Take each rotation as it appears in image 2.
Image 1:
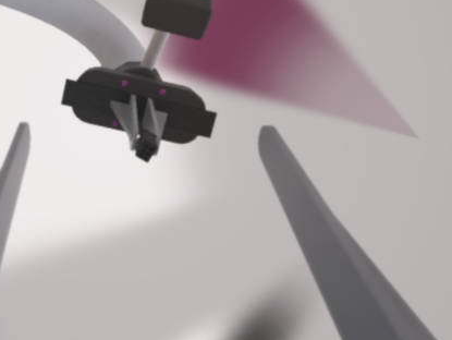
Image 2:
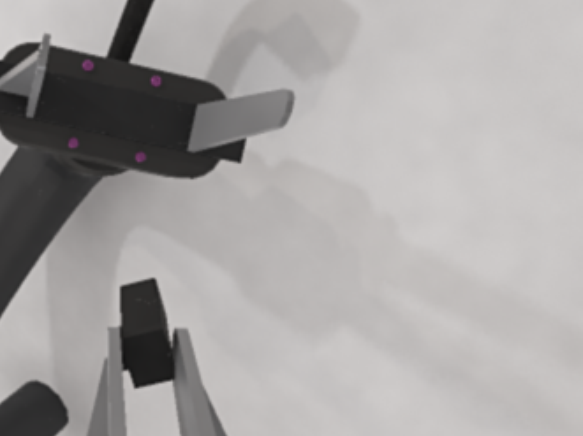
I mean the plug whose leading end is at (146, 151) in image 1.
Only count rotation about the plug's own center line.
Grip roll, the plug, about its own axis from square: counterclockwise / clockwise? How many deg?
18° counterclockwise

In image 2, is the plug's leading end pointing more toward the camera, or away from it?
away

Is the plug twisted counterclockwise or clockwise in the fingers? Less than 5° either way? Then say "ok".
counterclockwise
